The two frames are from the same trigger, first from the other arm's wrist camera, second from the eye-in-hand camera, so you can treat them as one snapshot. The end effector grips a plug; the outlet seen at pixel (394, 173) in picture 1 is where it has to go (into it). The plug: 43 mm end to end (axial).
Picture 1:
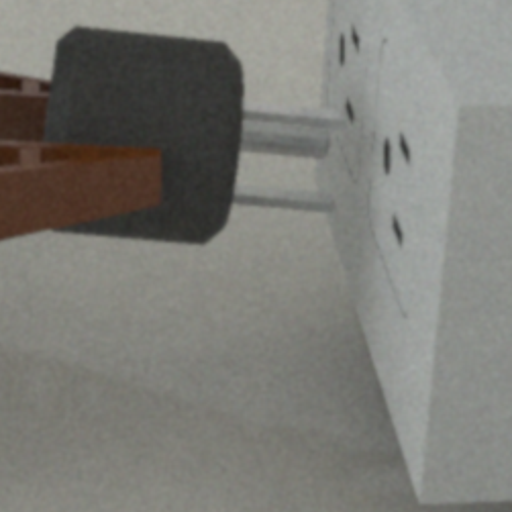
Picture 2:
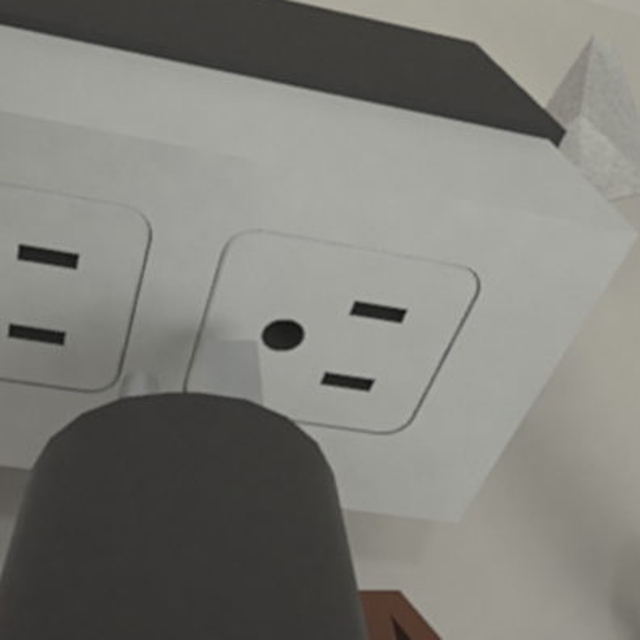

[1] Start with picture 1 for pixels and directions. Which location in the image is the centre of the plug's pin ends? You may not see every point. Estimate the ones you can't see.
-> (332, 153)

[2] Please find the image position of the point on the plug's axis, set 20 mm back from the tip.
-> (203, 141)

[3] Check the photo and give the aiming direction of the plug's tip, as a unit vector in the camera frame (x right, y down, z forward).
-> [0.98, 0.11, 0.16]

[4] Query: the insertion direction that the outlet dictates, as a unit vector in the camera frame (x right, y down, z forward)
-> [0.99, 0.02, 0.16]

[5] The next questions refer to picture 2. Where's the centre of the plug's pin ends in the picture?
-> (187, 383)

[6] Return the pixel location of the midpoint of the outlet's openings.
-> (325, 342)

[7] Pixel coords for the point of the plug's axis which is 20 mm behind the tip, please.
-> (182, 525)

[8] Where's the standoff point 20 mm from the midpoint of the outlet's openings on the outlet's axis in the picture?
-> (355, 476)

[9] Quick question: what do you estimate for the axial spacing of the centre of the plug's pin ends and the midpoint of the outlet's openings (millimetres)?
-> 5.9 mm

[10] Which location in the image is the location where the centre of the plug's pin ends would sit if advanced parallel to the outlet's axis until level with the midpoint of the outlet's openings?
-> (187, 349)

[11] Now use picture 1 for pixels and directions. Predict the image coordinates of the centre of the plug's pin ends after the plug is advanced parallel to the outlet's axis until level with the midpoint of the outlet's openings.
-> (370, 153)

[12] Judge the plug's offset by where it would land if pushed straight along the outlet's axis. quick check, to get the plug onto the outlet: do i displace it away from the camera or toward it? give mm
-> toward the camera, 18.0 mm

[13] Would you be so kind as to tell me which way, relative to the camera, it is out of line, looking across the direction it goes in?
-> Away from the camera

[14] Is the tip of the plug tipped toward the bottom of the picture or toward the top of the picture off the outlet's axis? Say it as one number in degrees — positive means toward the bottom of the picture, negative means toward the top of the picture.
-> 6

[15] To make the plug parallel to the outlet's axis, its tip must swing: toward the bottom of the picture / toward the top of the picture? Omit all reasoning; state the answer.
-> up

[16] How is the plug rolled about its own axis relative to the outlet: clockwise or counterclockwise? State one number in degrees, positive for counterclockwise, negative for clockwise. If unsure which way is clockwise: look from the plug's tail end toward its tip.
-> 11

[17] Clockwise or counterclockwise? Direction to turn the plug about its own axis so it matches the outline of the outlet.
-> clockwise

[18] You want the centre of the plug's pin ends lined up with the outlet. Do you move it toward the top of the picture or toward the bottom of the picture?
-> down

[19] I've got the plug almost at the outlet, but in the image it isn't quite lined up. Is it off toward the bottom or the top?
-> top
